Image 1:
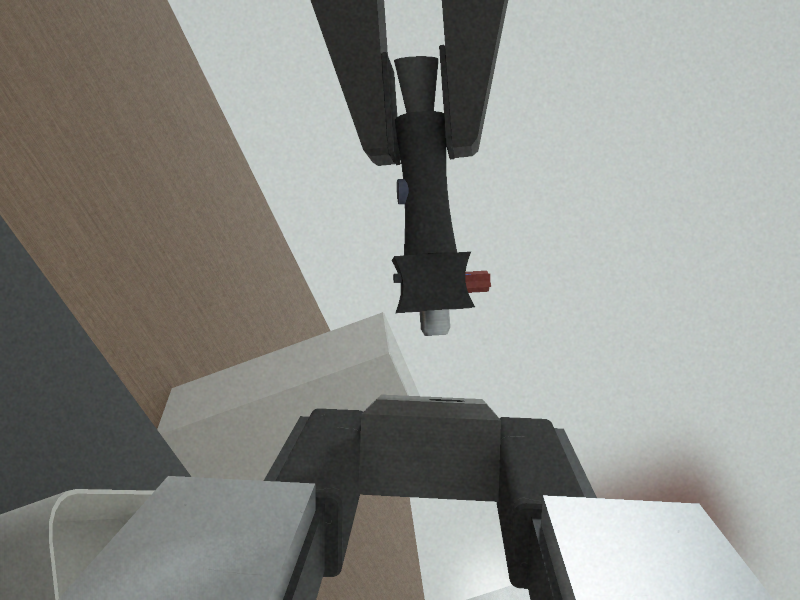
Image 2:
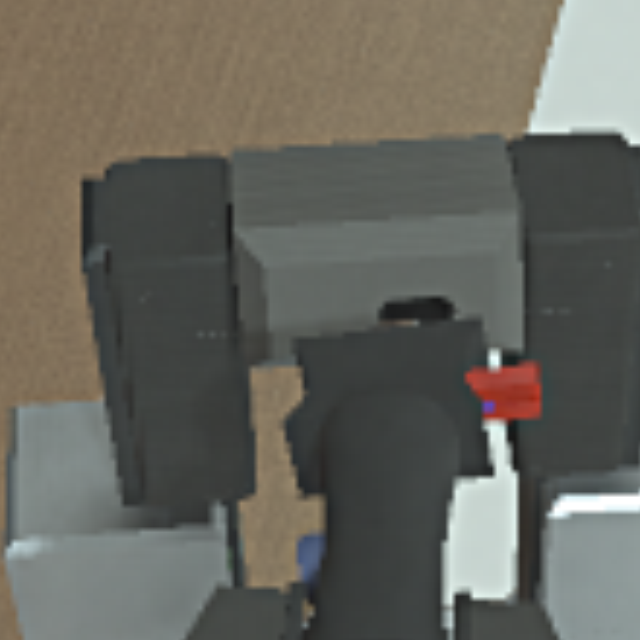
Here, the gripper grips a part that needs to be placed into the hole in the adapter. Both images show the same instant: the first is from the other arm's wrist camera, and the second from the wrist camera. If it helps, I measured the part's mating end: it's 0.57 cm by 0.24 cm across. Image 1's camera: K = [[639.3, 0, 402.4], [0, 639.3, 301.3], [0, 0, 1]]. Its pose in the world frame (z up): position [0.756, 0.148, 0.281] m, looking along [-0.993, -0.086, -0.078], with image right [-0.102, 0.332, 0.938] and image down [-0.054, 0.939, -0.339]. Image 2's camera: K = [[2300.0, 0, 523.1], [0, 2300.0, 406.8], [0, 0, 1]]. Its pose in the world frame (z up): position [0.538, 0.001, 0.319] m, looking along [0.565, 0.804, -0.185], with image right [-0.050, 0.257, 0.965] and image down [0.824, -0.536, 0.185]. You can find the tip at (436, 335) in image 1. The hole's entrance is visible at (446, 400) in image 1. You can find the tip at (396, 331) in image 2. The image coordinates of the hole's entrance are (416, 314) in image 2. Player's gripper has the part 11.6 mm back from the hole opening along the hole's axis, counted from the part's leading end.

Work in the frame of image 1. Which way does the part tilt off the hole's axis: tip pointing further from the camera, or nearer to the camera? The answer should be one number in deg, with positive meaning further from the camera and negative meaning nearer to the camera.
+1
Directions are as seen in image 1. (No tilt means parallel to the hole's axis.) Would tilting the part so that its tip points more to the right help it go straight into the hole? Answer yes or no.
no
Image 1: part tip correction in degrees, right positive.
-6
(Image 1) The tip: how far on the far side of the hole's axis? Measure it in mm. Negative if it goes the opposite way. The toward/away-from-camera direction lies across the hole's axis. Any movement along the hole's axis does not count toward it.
+6
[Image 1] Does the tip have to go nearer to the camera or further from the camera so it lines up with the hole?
nearer
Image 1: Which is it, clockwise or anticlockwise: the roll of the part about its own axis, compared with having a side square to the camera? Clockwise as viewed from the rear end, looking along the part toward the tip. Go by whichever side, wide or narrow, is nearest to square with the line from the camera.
anticlockwise
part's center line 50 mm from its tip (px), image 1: (417, 76)
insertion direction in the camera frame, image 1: [-0.04, 1.00, -0.05]
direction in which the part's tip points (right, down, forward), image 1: [0.07, 1.00, -0.04]
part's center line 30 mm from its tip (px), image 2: (381, 582)
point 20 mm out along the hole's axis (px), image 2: (438, 454)
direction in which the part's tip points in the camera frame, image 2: [-0.01, -0.59, 0.81]
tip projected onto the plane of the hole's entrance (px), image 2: (385, 255)
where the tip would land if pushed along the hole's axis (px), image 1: (433, 396)
